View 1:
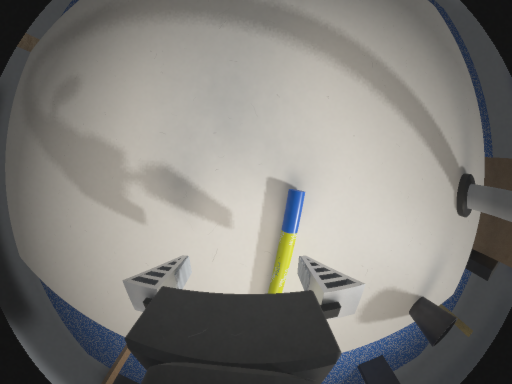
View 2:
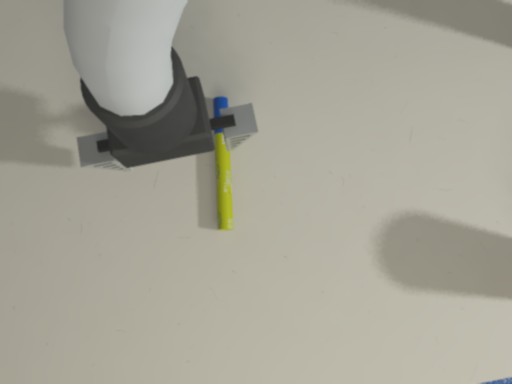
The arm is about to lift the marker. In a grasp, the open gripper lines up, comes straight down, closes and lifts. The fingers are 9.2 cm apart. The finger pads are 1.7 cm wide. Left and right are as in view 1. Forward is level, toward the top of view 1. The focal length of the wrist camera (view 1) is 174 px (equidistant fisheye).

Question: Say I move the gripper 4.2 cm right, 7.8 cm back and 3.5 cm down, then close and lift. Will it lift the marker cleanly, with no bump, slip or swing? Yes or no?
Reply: Yes

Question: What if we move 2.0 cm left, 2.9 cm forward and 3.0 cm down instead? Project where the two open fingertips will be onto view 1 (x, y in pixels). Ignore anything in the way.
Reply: (178, 222) and (271, 222)

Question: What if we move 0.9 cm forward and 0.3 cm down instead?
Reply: (190, 253) and (298, 254)

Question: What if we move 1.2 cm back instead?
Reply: (192, 275) and (296, 276)

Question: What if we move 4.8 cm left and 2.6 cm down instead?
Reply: (157, 247) and (242, 252)

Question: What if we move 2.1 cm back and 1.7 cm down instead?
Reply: (199, 273) and (291, 273)

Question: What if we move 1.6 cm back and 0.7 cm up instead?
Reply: (191, 283) and (297, 284)

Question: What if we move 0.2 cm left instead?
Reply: (188, 264) and (295, 265)
